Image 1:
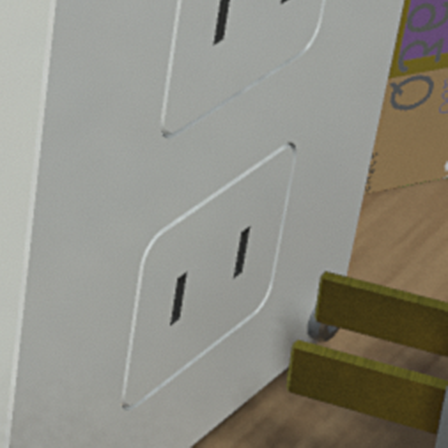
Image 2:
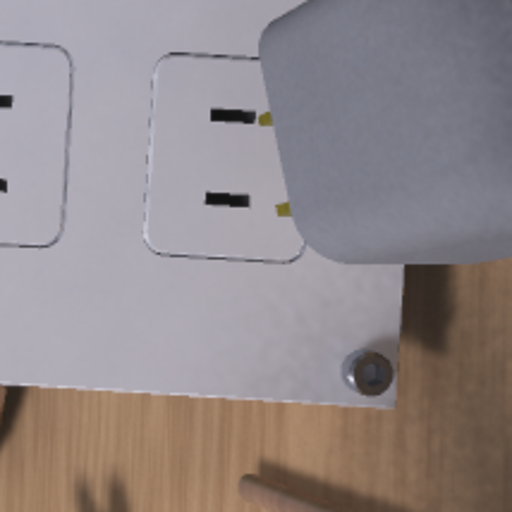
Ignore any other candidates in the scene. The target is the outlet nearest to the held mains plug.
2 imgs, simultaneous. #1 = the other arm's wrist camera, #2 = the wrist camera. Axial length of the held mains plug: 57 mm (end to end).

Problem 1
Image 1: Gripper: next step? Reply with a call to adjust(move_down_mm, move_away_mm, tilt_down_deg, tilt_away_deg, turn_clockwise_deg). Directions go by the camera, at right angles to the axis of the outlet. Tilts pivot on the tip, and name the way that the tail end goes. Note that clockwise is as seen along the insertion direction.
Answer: adjust(-0.6, -0.5, 13, -13, 4)
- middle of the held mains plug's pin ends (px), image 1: x=303, y=329
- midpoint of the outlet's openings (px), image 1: x=210, y=275
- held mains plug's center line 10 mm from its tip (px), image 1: x=397, y=355
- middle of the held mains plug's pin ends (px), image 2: x=288, y=166
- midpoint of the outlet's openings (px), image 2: x=230, y=157
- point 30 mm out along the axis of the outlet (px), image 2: x=378, y=179
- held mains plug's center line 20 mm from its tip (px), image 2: x=389, y=130
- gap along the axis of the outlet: 12.1 mm
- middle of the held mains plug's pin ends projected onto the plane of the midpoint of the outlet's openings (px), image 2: x=235, y=158
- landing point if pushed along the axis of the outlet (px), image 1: x=209, y=280
